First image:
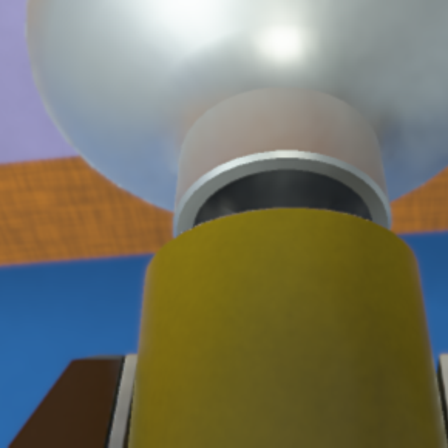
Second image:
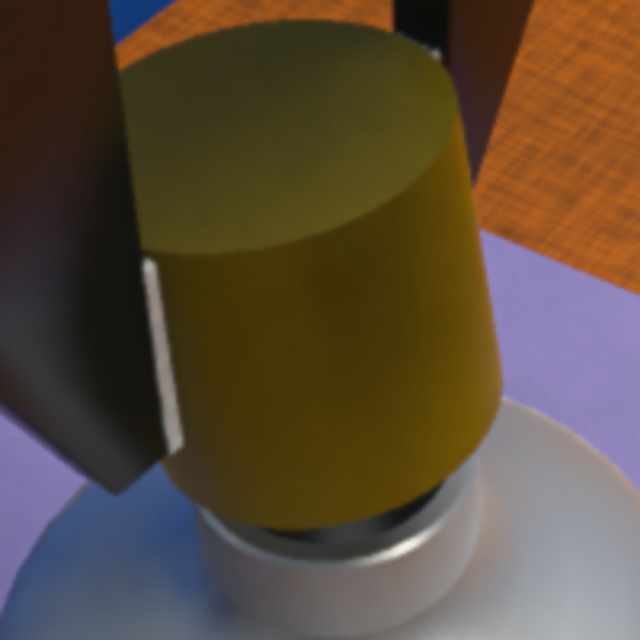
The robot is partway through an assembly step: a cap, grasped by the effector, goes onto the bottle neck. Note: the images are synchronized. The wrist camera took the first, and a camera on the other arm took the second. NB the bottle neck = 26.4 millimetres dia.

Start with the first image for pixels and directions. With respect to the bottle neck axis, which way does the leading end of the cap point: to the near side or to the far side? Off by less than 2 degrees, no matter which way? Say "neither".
near side
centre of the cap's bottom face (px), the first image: [282, 279]
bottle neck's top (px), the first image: [283, 232]
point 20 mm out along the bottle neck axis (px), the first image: [289, 395]
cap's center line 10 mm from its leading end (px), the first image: [285, 370]
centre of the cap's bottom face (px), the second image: [330, 399]
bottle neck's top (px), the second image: [334, 447]
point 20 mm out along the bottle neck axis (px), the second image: [318, 293]
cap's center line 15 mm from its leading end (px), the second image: [294, 268]
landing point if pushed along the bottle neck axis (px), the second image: [335, 444]
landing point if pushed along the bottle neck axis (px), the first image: [281, 233]
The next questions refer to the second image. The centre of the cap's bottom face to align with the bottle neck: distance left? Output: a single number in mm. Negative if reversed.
0
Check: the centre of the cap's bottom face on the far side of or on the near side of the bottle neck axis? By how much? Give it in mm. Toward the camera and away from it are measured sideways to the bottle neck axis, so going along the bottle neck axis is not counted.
0 mm
